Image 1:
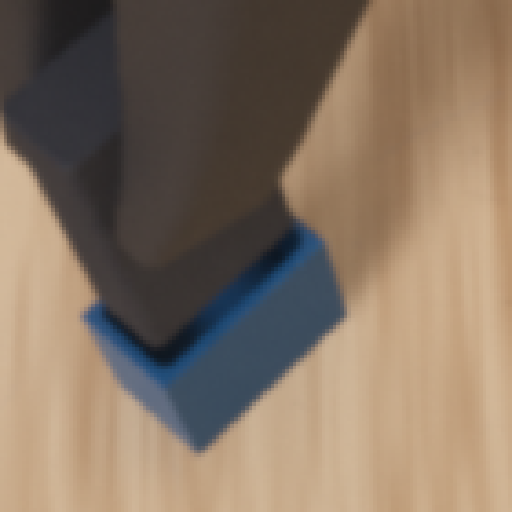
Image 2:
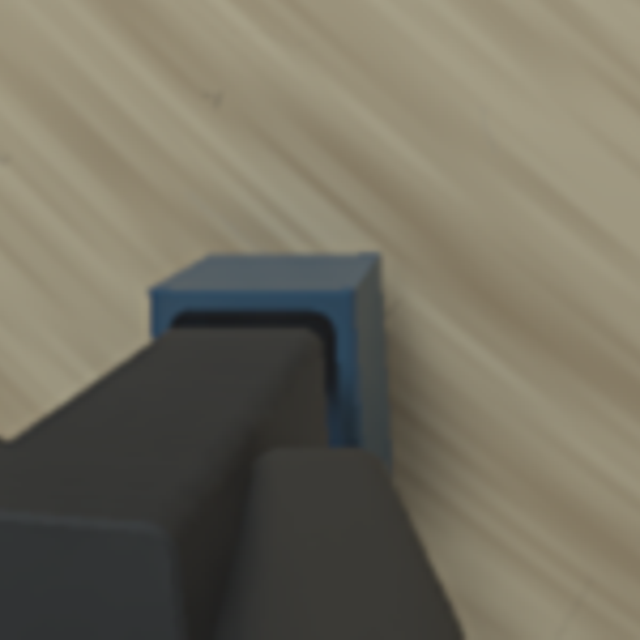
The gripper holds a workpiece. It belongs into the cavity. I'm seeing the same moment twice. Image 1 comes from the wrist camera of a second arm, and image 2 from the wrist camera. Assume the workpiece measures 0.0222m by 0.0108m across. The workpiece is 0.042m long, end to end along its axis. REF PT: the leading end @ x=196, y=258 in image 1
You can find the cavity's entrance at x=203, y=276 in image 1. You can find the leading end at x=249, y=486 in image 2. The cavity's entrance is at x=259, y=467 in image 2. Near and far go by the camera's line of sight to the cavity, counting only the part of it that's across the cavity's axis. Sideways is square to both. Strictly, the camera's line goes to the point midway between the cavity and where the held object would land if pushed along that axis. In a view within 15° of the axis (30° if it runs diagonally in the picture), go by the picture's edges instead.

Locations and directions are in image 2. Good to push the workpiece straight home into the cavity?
Yes. It's lined up and straight, so guide it straight in.
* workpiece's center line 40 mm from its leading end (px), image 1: x=119, y=75
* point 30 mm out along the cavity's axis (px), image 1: x=148, y=149
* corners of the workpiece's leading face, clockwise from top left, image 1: x=92, y=294, x=234, y=168, x=298, y=222, x=157, y=352
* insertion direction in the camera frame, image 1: [-0.03, 0.42, 0.91]
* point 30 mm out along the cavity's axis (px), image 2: x=155, y=625
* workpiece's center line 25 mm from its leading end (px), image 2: x=159, y=624
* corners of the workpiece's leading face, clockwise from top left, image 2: x=157, y=326, x=322, y=327, x=342, y=636, x=180, y=631
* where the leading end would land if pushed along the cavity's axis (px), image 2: x=260, y=469
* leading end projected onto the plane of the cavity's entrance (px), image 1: x=203, y=275
